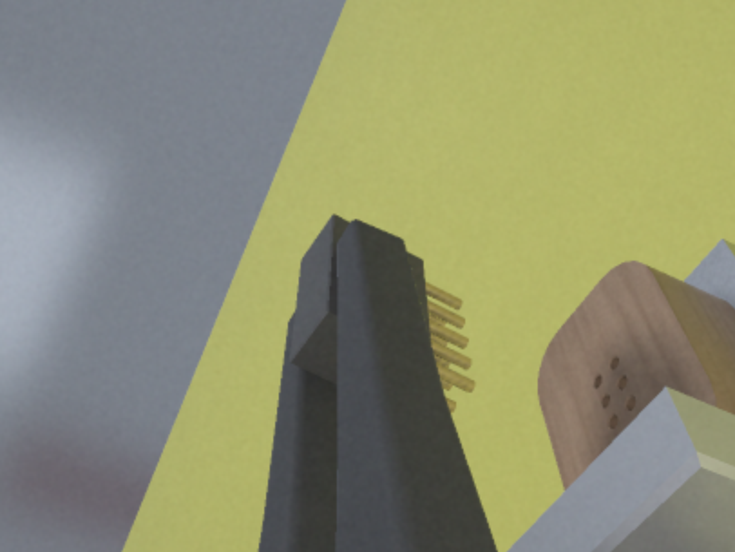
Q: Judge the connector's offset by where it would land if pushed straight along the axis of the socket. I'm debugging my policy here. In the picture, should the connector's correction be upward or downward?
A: Upward
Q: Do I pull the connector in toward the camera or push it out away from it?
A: Push it out away from the camera, 2 mm.
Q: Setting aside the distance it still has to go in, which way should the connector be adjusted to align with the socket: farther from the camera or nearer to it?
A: Farther
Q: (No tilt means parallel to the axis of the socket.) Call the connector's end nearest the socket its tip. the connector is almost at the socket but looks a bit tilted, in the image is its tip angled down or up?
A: its tip is angled down.
